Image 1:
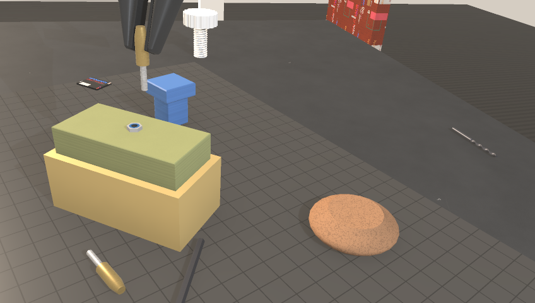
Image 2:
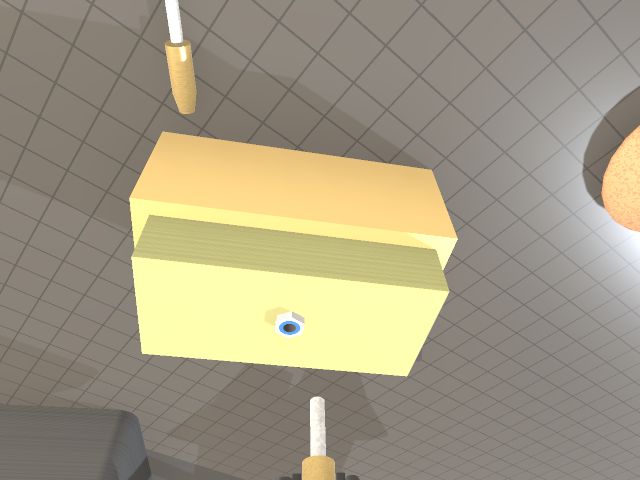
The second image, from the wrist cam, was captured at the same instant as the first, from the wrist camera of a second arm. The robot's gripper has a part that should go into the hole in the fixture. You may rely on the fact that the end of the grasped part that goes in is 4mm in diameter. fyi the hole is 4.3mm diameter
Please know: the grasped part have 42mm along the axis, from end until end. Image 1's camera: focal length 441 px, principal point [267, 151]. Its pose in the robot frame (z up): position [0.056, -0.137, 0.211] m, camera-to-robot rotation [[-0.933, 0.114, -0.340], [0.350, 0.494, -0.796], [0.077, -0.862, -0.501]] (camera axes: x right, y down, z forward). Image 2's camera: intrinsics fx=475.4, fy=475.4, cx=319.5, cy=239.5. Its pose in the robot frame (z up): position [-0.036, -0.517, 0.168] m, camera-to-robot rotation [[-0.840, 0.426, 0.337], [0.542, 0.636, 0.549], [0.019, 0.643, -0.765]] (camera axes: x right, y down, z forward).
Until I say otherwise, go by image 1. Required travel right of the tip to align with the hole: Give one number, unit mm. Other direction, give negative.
-8.3
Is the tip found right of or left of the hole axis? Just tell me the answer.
Right
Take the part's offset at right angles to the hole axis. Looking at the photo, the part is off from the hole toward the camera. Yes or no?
Yes
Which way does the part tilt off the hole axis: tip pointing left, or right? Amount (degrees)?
0°
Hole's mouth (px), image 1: [134, 125]
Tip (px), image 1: [144, 90]
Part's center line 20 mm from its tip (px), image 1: [142, 61]
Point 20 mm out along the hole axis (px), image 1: [132, 98]
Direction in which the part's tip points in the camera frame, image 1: [-0.08, 0.86, 0.50]
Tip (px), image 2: [317, 398]
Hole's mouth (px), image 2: [289, 327]
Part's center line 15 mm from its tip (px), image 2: [318, 451]
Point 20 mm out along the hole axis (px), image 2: [287, 381]
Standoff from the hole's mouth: 26.7 mm
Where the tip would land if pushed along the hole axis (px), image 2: [316, 324]
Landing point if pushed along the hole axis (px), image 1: [147, 126]
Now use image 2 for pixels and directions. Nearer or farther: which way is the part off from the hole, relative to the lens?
Nearer
